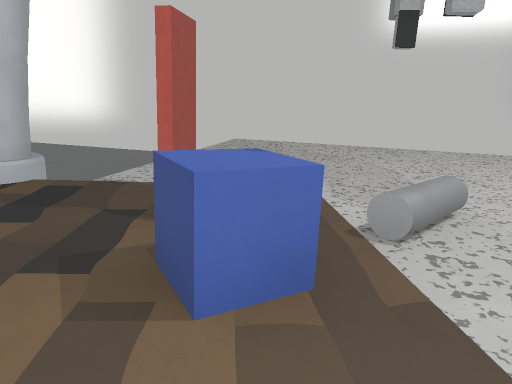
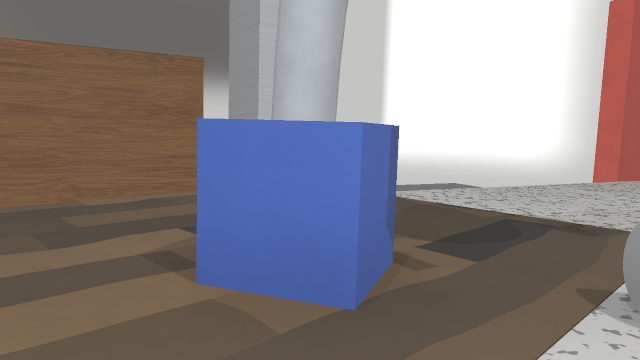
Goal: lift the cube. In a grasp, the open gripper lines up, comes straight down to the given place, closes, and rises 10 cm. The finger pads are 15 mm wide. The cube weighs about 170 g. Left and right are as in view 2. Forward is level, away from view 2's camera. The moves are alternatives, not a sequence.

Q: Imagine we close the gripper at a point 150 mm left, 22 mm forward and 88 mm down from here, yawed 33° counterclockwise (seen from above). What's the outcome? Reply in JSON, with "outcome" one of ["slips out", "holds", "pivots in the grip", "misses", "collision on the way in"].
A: {"outcome": "holds"}

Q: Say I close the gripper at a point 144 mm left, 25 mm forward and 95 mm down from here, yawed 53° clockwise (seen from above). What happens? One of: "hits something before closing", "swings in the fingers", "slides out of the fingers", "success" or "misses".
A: success

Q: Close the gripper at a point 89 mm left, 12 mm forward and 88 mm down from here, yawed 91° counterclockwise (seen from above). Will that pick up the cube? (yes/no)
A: no

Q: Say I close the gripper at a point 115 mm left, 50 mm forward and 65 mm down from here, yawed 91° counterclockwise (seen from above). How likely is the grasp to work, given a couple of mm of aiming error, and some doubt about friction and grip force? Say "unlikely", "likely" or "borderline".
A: unlikely

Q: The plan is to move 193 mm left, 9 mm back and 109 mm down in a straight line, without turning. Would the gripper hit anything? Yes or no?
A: Yes

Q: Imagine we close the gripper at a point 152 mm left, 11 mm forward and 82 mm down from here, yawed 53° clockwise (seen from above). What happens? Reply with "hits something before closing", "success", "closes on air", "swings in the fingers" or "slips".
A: success

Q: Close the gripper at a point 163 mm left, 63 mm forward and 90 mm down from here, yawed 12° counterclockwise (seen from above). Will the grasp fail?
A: Yes

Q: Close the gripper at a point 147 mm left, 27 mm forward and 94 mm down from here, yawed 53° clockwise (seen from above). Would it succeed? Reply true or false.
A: true

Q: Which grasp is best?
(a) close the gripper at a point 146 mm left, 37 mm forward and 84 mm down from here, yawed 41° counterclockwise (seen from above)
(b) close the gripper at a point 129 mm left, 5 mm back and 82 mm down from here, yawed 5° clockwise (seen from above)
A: (a)

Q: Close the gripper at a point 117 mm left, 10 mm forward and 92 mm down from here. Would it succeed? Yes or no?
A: No
